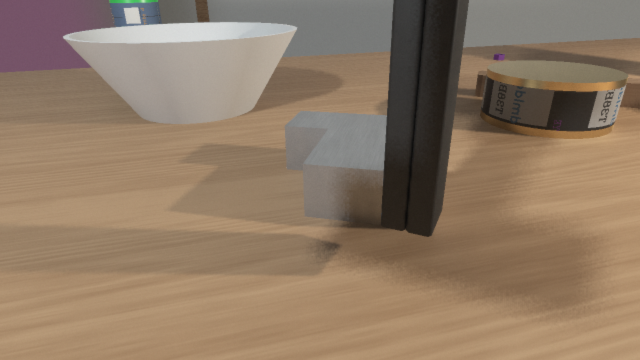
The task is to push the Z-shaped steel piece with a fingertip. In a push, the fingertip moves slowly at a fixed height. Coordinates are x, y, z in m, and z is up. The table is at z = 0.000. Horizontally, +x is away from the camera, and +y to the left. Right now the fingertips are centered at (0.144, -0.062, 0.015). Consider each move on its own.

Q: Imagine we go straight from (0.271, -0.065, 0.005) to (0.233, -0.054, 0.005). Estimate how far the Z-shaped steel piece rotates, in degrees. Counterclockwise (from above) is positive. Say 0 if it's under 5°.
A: 0

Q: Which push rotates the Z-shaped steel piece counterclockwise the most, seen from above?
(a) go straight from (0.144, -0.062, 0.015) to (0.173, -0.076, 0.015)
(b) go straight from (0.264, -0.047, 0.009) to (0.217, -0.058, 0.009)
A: (a)

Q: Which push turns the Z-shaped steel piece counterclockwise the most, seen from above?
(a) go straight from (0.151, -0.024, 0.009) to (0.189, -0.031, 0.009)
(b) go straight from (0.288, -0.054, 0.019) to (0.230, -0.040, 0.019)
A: (b)
